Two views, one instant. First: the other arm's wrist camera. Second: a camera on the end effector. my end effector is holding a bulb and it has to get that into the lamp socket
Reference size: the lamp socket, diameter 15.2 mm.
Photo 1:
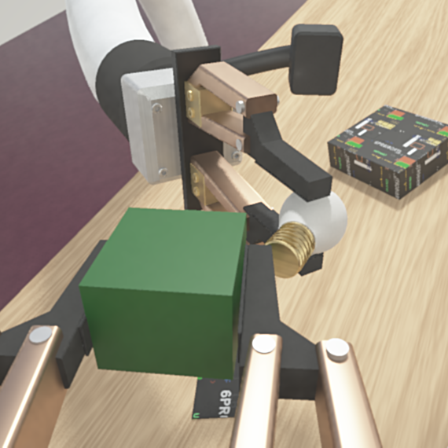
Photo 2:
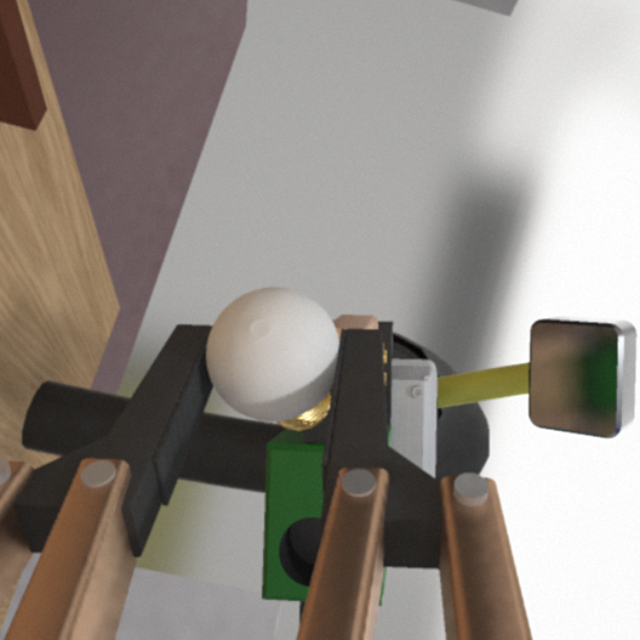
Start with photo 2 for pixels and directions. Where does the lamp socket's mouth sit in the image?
(312,552)
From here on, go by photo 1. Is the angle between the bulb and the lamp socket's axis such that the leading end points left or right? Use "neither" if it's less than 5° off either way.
left
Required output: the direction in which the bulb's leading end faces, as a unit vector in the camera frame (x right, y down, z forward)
[-0.48, 0.42, -0.77]
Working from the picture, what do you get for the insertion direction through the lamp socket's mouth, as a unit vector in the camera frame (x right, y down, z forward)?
[-0.10, 0.50, -0.86]
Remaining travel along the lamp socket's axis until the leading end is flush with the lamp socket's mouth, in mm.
2.6 mm
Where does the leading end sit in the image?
(279,260)
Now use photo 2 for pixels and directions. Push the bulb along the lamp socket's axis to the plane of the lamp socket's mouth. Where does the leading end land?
(302,399)
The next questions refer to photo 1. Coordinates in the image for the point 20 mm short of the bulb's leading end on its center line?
(303,231)
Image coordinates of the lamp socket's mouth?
(171,250)
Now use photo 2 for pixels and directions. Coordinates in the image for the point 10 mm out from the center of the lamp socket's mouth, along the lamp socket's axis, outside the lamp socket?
(305,567)
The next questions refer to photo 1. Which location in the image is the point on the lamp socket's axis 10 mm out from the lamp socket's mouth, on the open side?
(178,233)
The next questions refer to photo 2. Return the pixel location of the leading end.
(300,401)
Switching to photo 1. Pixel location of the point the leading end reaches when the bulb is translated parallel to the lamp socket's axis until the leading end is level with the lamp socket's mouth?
(279,265)
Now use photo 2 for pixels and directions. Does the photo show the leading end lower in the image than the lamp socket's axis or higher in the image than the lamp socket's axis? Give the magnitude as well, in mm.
33.3 mm higher
